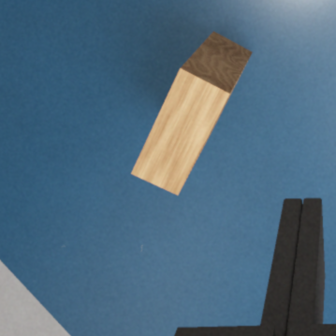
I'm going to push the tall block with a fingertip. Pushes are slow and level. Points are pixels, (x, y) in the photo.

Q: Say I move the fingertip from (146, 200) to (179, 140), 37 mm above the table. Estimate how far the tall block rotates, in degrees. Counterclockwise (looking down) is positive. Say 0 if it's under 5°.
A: 0
